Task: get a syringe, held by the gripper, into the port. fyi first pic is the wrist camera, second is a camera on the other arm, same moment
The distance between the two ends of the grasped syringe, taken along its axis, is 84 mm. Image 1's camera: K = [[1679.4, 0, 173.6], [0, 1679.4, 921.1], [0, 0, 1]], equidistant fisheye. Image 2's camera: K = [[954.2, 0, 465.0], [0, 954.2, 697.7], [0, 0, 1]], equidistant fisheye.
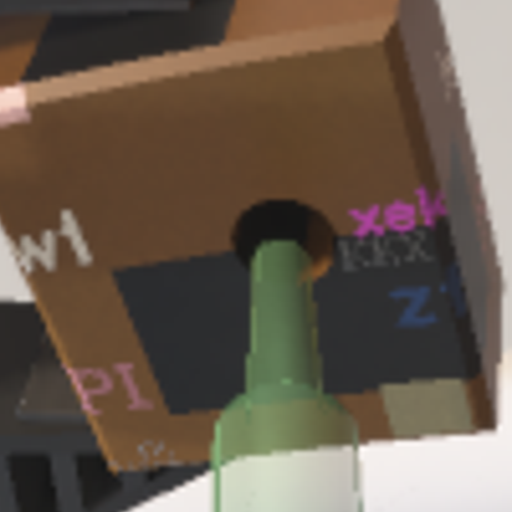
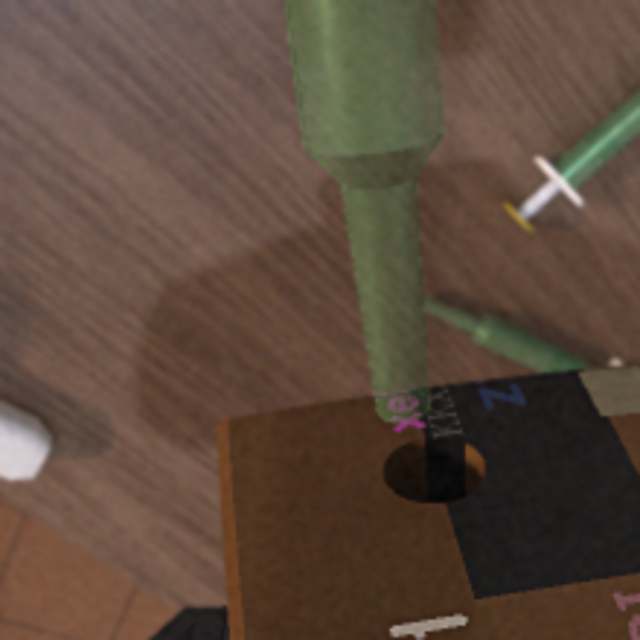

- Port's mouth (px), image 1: x=284, y=242
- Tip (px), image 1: x=281, y=262
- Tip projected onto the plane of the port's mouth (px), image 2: x=407, y=465
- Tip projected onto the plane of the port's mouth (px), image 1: x=290, y=220
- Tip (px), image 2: x=404, y=409
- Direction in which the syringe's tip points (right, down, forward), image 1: [0.03, -0.82, 0.57]
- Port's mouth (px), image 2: x=434, y=469
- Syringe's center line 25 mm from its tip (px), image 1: x=286, y=470
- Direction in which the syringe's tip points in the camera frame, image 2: [0.06, 0.68, 0.73]
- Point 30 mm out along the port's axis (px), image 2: x=423, y=117
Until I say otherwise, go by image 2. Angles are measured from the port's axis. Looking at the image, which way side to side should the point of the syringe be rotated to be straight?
Left
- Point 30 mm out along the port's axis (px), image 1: x=233, y=502
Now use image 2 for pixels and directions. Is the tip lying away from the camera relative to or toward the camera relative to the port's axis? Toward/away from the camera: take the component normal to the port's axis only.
Away
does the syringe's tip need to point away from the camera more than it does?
yes
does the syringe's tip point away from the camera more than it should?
no
